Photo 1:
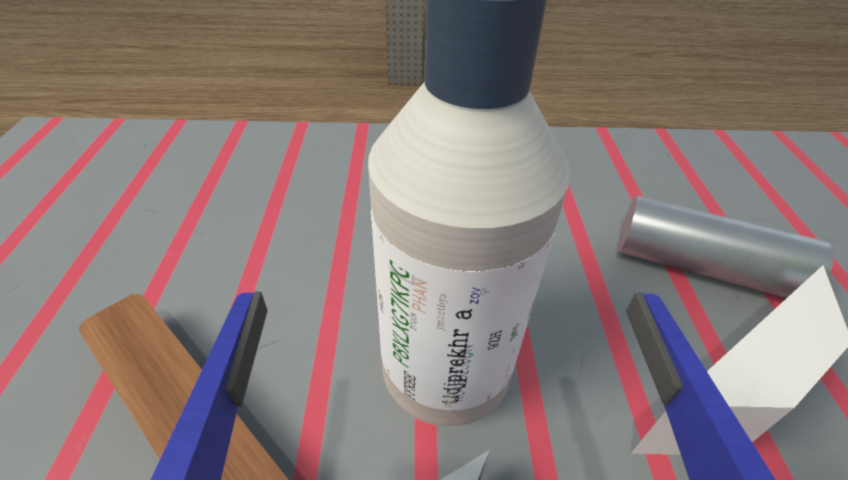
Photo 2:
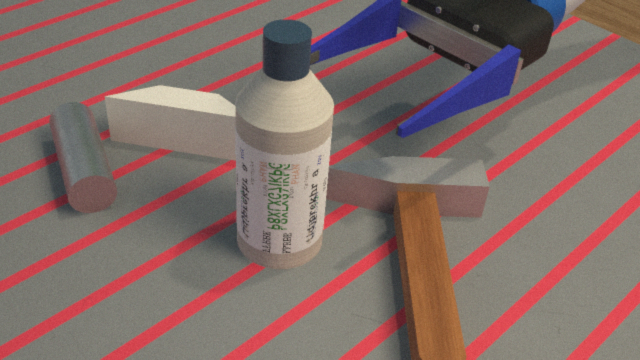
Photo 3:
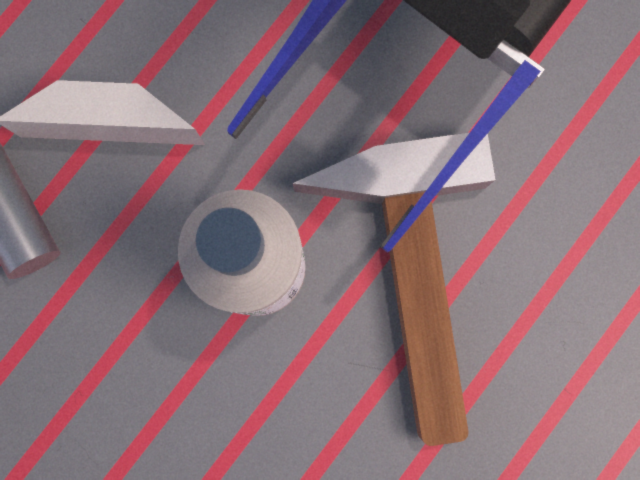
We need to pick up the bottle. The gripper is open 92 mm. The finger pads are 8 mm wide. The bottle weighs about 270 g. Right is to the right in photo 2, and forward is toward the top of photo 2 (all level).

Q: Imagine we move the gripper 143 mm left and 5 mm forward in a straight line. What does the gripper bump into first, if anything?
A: The bottle
